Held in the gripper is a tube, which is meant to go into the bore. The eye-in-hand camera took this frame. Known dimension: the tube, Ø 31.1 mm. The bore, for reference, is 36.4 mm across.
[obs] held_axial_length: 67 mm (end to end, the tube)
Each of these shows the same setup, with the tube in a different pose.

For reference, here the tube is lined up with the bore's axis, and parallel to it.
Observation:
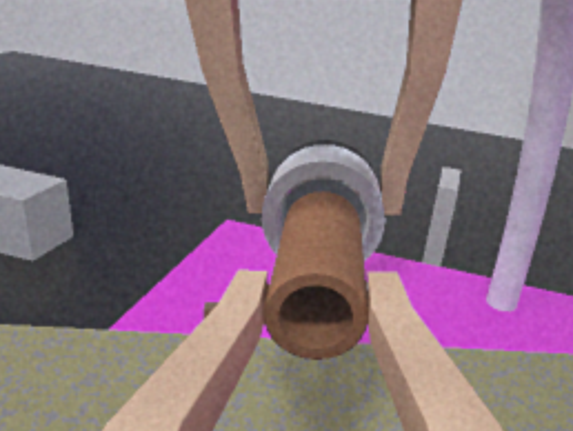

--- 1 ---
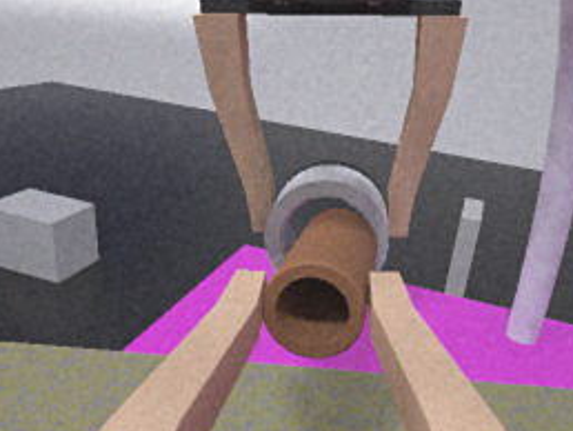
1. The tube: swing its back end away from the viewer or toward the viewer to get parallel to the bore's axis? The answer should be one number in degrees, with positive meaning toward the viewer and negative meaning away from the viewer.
-4

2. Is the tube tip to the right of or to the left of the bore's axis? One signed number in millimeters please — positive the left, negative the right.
-6

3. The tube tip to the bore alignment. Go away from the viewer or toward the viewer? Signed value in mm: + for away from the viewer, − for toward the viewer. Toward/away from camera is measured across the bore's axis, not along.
0

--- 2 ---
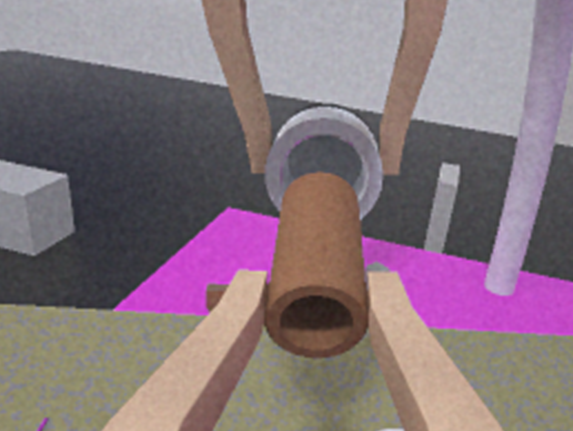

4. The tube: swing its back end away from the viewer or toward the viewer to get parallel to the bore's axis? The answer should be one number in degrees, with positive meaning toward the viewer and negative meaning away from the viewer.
10

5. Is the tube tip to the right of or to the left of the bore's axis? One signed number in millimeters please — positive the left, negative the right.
0

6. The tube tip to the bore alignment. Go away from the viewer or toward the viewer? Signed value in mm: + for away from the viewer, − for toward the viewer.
-5

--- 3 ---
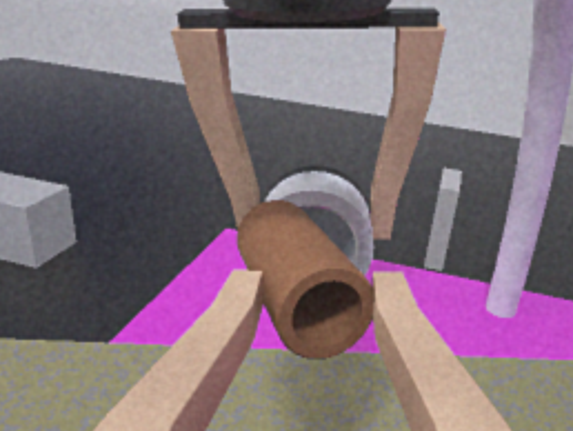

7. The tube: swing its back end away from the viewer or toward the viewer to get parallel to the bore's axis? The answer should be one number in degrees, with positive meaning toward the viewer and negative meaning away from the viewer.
-7

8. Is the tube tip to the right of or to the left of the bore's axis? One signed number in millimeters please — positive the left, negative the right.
16

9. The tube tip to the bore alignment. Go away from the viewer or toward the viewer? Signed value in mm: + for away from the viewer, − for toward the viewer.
6

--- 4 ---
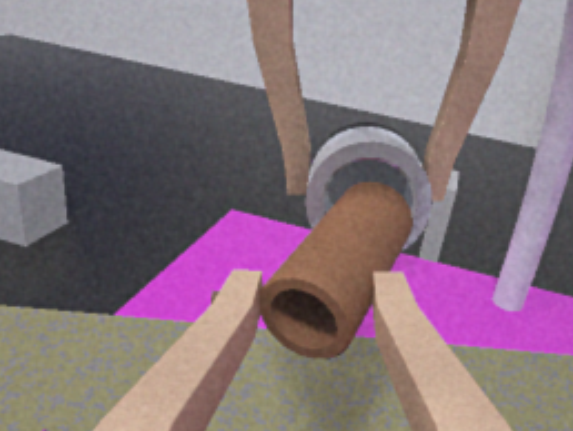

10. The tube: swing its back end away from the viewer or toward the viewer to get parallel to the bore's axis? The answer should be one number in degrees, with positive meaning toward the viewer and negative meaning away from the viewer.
3

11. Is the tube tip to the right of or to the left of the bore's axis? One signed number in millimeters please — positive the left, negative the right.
-2

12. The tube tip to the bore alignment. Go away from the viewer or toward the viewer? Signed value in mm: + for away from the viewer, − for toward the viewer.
-3

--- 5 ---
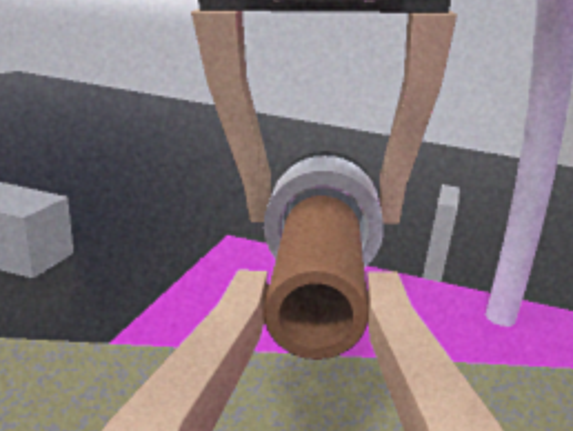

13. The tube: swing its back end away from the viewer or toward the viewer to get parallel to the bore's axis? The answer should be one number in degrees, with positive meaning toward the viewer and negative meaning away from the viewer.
0

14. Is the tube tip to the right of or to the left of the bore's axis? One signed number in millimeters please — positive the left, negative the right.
1

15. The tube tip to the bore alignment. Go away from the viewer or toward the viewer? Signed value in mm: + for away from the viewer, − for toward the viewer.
3

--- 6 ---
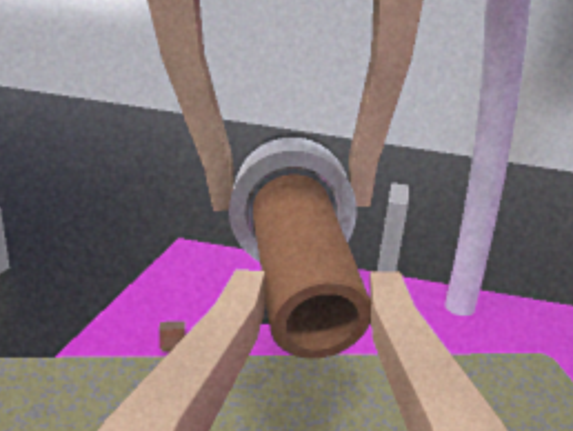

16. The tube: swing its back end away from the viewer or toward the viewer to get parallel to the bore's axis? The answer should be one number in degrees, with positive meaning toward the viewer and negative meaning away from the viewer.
12

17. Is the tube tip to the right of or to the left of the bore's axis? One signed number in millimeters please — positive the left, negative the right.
1

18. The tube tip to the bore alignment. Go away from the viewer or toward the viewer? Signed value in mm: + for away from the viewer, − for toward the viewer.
3

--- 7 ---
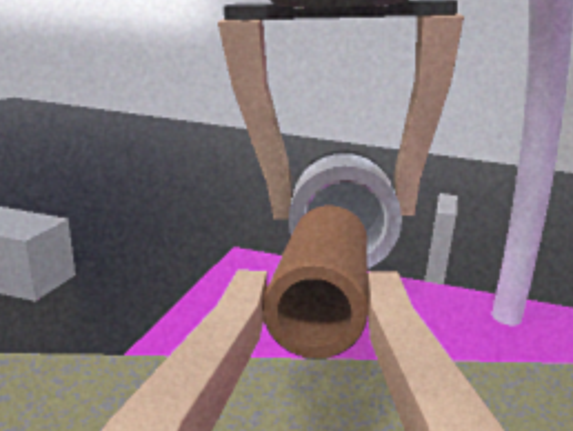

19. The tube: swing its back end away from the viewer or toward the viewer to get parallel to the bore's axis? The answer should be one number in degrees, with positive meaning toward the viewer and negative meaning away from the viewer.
-3

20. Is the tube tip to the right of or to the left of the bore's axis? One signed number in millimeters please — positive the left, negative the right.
7
